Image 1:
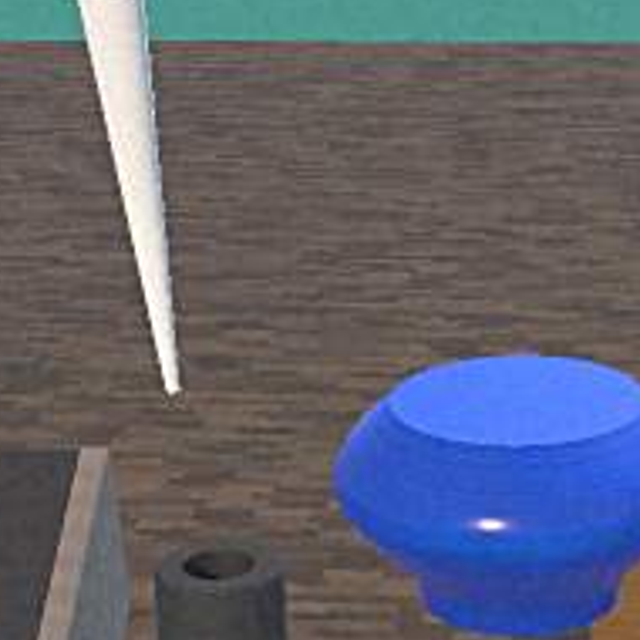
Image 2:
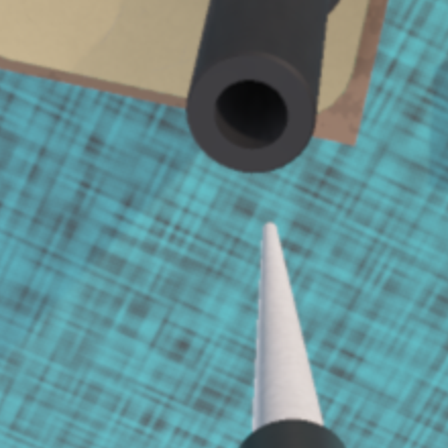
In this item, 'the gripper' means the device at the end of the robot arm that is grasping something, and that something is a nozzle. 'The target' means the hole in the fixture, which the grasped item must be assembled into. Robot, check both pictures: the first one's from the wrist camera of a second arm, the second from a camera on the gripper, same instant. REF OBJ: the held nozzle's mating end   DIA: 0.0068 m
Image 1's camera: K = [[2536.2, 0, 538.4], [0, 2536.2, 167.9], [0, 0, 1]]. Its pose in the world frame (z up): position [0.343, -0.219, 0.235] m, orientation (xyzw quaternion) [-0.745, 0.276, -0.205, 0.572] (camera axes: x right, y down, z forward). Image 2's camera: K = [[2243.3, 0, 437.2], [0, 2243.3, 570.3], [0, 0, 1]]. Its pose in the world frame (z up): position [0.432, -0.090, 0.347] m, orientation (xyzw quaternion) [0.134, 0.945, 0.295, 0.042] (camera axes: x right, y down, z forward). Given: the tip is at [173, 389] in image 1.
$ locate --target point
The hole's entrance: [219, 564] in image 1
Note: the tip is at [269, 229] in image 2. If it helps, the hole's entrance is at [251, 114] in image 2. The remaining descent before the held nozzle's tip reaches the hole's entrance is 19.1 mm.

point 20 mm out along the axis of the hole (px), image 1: [210, 389]
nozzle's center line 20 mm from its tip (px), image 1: [145, 212]
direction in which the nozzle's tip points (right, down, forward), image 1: [0.10, 0.95, 0.30]
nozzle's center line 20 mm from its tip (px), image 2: [278, 323]
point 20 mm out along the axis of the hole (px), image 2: [237, 195]
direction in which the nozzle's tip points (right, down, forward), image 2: [-0.10, -0.56, 0.82]
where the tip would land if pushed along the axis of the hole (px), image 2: [280, 150]
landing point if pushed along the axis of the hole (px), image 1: [181, 555]

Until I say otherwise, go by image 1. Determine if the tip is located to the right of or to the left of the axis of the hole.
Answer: left

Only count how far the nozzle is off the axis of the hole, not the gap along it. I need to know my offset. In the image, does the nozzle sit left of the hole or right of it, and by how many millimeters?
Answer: Left of it, 4.0 mm

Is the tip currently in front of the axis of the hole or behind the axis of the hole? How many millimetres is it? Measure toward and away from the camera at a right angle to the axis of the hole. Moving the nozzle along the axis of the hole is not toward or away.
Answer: 3.2 mm behind

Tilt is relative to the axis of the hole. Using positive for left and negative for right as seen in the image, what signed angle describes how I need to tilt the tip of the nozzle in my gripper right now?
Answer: 6°

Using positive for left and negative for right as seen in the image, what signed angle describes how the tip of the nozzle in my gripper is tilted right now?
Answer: -6°

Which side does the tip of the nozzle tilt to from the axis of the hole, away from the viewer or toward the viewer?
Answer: away

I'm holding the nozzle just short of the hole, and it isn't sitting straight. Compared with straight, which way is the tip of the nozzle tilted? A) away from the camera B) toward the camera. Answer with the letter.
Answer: A
